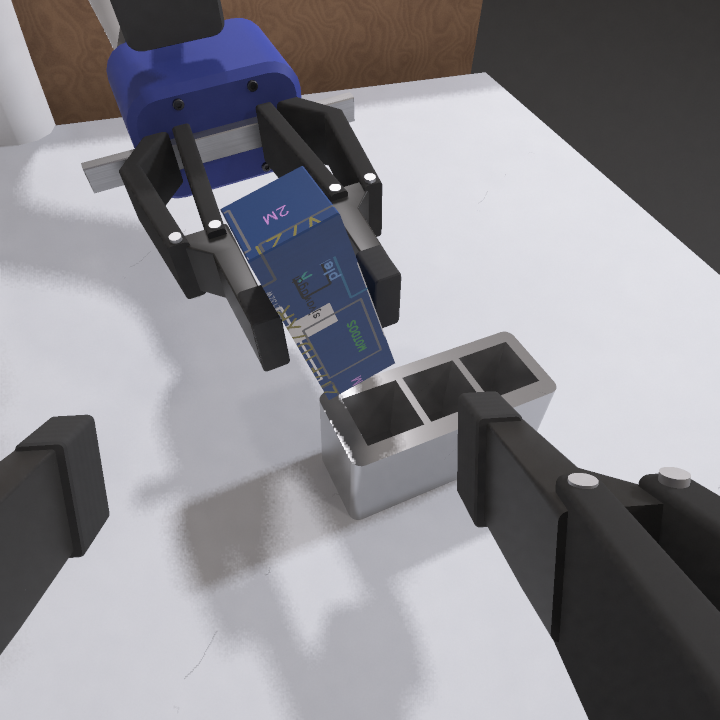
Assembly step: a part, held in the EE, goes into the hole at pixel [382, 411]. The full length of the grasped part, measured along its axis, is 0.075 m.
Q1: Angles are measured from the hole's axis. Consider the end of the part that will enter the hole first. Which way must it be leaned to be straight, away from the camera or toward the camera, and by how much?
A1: Toward the camera, 7.2°
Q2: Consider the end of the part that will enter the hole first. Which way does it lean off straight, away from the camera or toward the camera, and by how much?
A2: Away from the camera, 7.2°
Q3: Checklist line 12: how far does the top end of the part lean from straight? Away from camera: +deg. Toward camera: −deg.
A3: -7.2°
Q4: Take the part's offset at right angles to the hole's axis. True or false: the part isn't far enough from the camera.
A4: True
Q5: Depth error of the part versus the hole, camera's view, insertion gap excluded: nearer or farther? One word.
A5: nearer
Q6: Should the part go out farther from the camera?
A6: Yes
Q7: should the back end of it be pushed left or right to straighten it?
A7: right
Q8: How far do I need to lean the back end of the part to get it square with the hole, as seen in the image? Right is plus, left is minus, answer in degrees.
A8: 15.9°
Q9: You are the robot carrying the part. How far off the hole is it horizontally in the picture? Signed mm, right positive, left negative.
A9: -16.5 mm
